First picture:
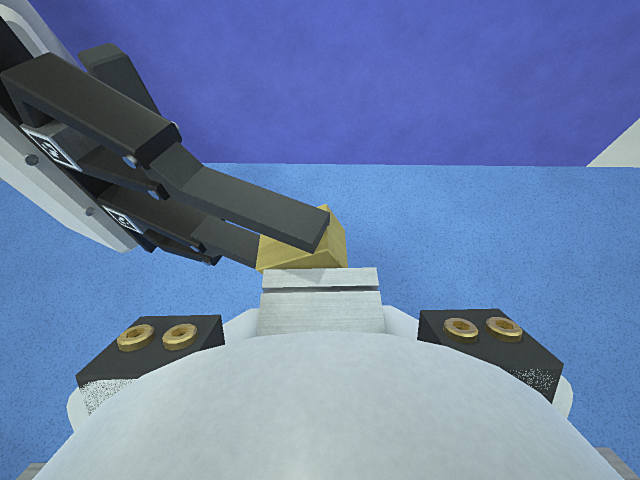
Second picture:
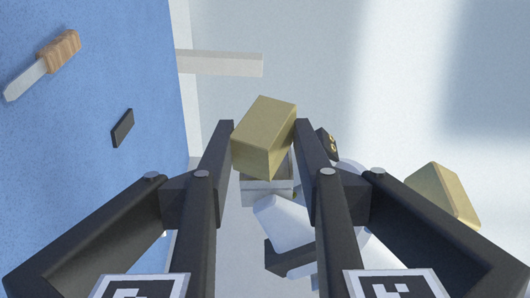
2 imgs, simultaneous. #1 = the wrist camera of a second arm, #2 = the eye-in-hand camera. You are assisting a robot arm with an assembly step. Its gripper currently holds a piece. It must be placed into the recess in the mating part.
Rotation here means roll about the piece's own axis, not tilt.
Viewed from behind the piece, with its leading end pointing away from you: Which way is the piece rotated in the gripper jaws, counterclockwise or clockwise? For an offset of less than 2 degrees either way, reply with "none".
Clockwise
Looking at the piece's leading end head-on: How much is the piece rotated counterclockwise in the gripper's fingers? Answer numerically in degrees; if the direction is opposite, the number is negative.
26
